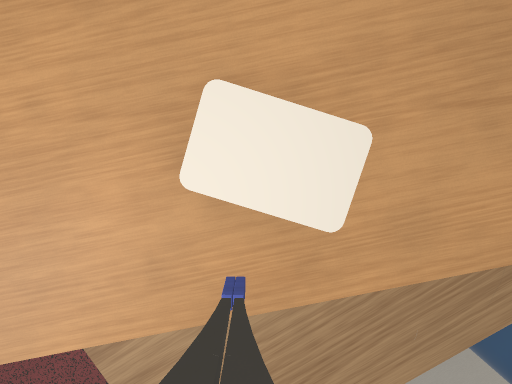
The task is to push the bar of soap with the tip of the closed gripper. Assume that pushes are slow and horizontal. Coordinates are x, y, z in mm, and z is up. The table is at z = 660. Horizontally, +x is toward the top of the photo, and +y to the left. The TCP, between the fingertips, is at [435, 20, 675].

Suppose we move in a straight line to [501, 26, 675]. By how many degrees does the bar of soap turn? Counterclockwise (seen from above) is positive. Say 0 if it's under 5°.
-23
